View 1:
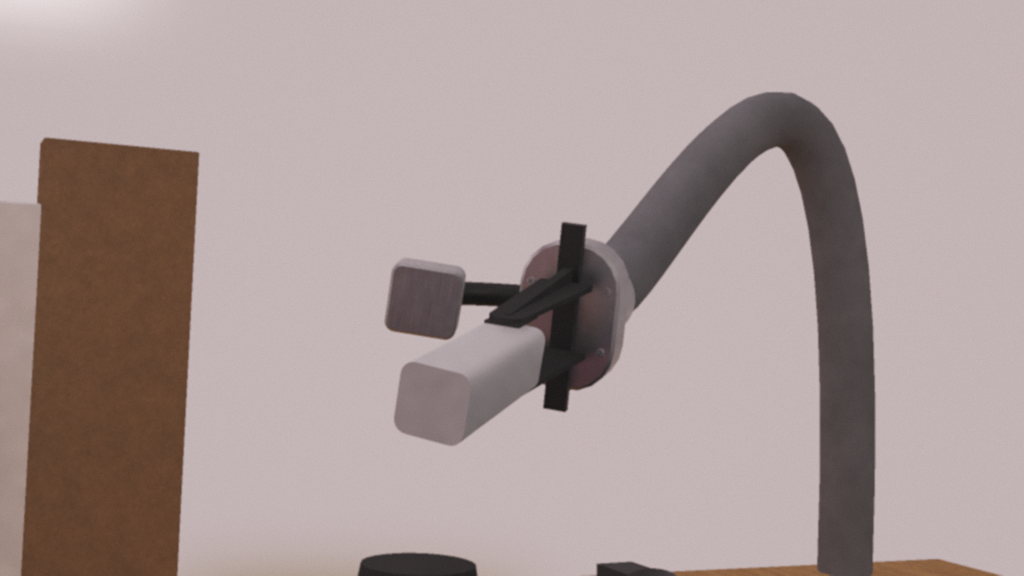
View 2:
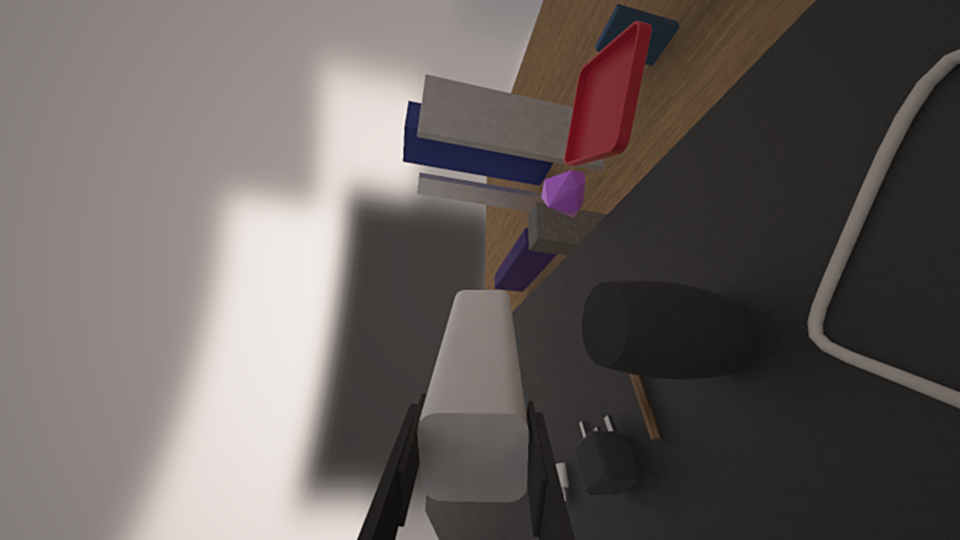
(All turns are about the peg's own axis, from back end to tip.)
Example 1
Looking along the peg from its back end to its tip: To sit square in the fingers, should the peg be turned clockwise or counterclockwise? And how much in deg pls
Clockwise, 4°
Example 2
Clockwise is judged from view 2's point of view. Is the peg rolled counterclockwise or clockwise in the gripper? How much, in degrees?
Counterclockwise, 4°
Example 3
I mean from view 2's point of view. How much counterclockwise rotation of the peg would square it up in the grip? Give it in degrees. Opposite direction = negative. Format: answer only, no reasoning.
-4
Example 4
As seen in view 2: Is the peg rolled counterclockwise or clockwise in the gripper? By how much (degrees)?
Counterclockwise, 4°
